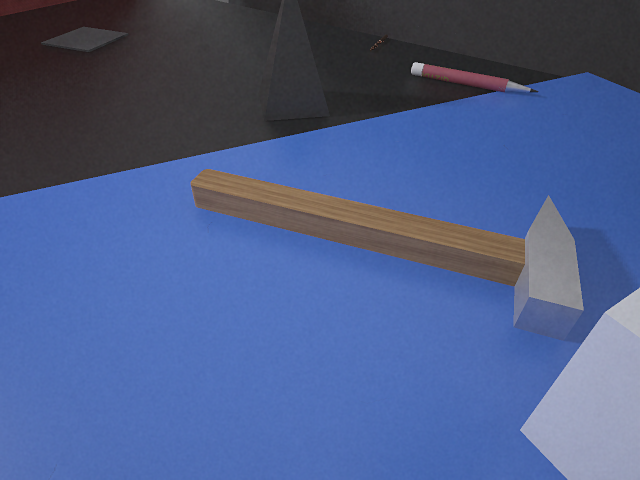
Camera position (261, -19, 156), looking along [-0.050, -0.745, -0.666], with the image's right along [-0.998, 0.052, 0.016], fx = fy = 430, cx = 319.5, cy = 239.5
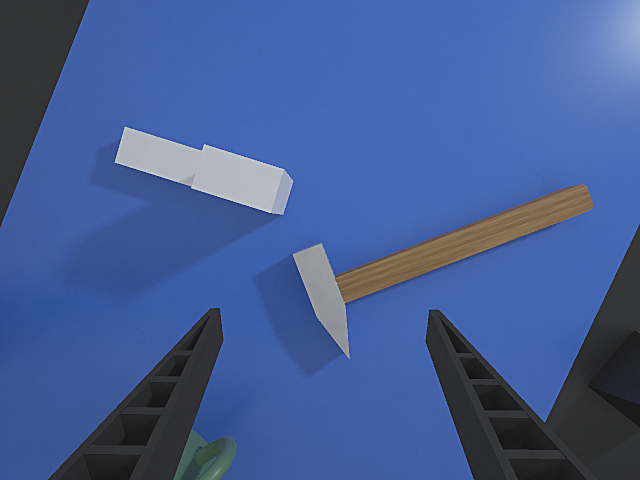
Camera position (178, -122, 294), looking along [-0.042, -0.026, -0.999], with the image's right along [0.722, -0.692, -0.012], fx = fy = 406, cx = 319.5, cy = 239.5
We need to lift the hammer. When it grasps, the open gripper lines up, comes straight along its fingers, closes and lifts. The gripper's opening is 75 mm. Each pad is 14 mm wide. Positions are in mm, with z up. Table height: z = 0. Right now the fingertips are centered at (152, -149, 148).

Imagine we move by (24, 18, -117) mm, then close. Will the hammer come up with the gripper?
No
